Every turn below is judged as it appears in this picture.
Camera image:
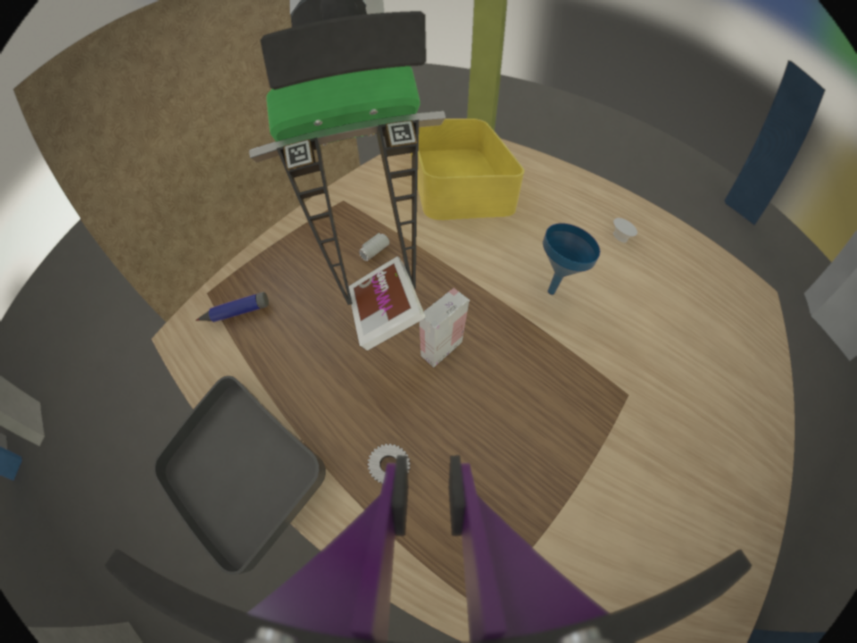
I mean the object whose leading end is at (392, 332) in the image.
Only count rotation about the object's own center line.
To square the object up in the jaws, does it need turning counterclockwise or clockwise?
Clockwise

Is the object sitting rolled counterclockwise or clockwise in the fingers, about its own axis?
Counterclockwise
